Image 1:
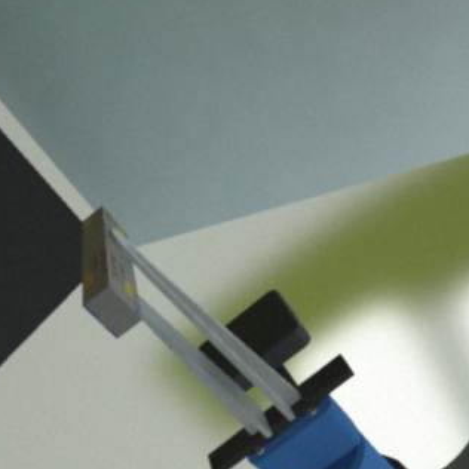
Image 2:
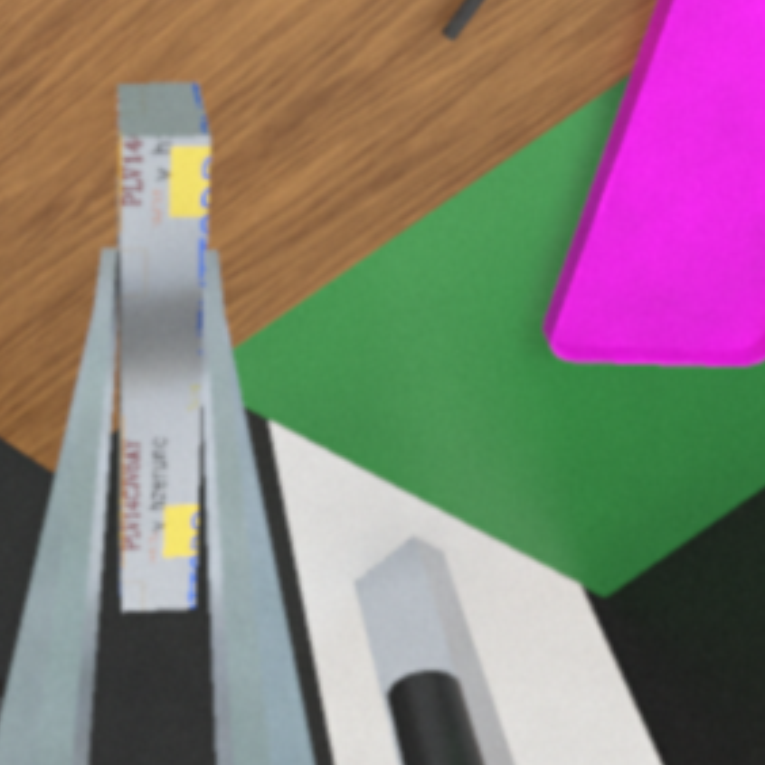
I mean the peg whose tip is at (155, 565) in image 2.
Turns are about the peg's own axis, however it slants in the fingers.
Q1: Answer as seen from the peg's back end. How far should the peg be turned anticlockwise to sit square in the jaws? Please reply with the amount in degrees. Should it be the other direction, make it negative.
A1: -4
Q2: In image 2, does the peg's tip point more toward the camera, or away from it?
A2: Away
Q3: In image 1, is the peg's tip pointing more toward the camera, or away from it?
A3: Toward
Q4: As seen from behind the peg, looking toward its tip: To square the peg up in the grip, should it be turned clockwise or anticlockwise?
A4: Clockwise
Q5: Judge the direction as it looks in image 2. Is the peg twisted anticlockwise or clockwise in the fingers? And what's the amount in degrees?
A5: 4° anticlockwise
